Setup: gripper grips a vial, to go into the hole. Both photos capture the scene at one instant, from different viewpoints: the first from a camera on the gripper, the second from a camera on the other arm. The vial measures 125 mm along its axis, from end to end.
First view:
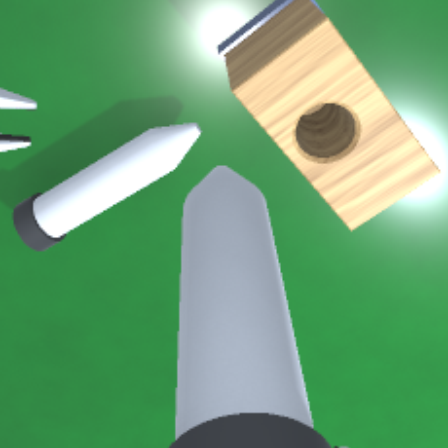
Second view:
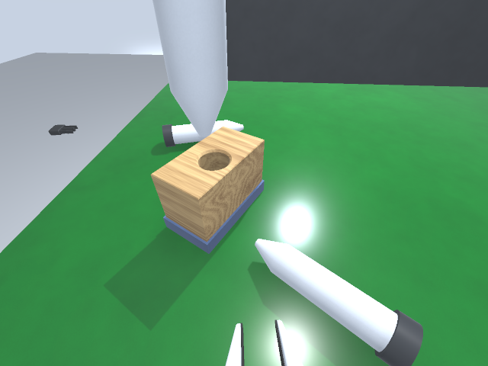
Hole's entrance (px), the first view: [326, 132]
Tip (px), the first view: [221, 173]
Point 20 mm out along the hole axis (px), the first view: [336, 151]
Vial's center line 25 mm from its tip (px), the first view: [224, 211]
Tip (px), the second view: [204, 133]
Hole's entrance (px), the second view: [213, 159]
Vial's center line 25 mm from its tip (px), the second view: [199, 88]
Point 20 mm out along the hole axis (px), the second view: [211, 140]
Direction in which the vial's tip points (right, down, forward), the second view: [-0.02, 0.74, 0.67]
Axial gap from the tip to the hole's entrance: 57.8 mm
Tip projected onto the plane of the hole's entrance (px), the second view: [214, 202]
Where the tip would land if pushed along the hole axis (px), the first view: [215, 112]

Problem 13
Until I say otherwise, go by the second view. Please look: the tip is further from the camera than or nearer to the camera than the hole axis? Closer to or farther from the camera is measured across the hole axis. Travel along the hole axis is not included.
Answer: Nearer

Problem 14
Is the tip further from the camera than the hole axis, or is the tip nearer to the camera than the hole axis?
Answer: Nearer

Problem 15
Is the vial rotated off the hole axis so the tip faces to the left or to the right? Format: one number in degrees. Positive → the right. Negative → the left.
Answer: -1

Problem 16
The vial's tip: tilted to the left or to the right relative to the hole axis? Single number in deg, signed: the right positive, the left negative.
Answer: -1

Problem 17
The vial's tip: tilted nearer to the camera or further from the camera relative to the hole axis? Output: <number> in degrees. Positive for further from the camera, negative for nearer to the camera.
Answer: 0

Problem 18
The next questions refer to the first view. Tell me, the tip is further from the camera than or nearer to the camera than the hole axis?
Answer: Nearer
